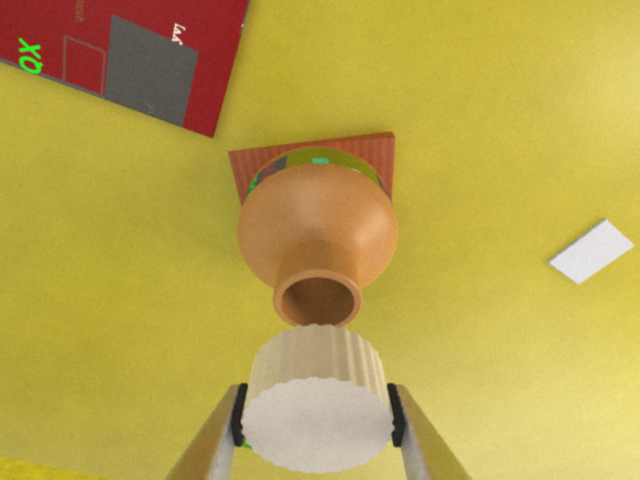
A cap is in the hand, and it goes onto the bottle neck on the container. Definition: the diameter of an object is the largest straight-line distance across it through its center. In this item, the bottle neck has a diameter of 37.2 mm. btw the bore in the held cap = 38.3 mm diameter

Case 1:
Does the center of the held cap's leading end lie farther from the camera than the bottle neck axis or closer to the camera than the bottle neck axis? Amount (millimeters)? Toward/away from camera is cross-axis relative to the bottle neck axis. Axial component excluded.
2.0 mm closer

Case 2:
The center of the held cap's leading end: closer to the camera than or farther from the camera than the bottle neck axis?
closer

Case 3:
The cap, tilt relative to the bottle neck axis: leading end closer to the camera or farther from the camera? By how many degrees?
9 degrees farther

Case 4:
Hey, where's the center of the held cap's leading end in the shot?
(317, 373)

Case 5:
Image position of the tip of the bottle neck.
(317, 304)

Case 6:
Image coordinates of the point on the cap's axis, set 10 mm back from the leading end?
(317, 400)

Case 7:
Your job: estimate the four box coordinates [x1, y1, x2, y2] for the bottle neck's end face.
[274, 272, 360, 331]

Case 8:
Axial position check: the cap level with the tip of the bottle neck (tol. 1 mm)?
no

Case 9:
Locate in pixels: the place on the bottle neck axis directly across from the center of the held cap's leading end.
(318, 376)

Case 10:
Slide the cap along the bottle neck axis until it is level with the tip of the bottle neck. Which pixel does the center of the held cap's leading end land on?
(316, 300)

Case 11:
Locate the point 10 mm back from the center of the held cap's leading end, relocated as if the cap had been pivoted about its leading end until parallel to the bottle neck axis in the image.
(317, 403)
